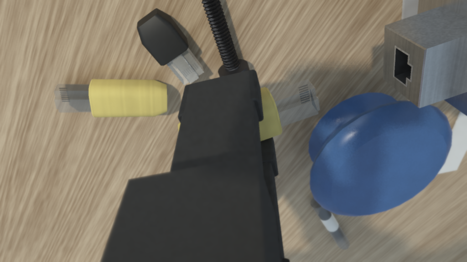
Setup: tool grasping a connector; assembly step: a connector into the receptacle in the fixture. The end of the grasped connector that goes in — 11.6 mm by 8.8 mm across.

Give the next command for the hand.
It's lined up and straight, so slide it straight in.
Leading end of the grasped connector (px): x=313, y=96
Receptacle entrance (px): x=400, y=66
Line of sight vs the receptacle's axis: 61.1°
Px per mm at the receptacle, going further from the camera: 1.5
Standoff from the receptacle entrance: 33 mm
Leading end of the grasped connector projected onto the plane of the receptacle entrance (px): x=400, y=66
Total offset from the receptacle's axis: 0 mm
